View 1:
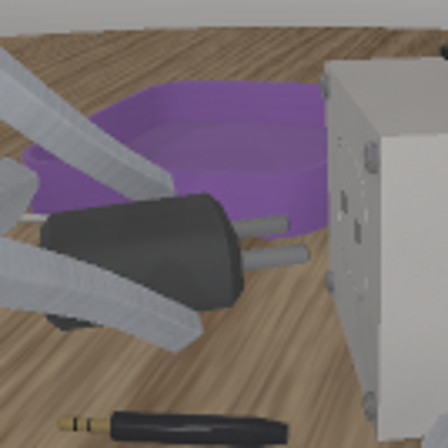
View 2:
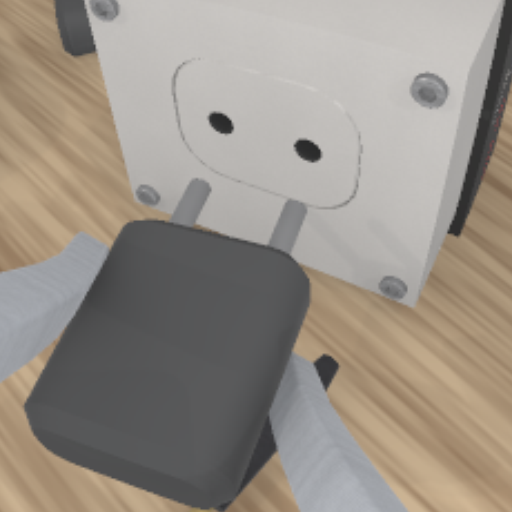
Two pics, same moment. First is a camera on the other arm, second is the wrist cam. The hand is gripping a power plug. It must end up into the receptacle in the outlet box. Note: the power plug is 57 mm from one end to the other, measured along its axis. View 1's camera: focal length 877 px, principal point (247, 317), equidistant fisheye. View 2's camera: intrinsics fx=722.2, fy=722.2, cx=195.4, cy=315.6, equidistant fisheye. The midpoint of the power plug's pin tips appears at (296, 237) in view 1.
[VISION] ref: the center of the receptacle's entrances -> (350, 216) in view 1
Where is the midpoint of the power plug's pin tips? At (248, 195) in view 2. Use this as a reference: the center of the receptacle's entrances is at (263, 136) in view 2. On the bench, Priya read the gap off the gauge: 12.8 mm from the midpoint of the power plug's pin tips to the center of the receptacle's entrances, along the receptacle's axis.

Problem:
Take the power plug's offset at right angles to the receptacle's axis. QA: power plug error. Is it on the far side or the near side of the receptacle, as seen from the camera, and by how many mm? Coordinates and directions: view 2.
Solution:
Far side, 1 mm

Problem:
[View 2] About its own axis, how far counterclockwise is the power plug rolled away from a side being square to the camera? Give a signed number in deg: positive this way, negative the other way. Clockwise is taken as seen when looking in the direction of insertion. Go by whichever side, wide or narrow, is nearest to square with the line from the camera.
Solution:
20

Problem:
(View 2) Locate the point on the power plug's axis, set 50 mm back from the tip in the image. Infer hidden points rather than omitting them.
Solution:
(138, 429)

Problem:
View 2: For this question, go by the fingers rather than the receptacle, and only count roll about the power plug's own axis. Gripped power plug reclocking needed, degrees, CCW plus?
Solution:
-29°

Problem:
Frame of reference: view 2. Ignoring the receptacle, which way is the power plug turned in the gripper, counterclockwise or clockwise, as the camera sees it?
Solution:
It's turned counterclockwise in the gripper.

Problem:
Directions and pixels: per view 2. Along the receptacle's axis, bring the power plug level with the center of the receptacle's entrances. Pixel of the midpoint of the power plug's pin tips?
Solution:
(277, 151)

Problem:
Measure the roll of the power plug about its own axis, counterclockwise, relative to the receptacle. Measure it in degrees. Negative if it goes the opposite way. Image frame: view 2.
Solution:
1

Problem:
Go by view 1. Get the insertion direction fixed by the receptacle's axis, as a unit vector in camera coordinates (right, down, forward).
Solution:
[1.00, -0.07, 0.02]

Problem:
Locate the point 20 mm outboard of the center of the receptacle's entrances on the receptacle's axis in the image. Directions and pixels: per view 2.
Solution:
(214, 205)

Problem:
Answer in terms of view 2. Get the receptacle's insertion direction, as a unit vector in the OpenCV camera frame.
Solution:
[0.49, -0.76, 0.43]

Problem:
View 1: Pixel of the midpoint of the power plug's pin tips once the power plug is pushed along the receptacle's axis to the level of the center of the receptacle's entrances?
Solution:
(352, 233)

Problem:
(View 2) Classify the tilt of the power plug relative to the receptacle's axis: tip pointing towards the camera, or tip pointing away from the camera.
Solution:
Away

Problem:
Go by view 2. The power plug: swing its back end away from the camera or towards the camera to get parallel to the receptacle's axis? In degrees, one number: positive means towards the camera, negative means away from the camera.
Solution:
-3

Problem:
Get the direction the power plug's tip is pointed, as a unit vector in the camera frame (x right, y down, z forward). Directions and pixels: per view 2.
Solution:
[0.37, -0.80, 0.47]

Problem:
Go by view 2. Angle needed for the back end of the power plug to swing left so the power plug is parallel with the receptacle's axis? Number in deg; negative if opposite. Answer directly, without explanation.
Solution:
7

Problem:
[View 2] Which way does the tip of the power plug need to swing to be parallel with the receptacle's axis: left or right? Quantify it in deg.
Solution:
Right, 7 degrees

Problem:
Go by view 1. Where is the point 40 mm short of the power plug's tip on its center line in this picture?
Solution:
(120, 260)
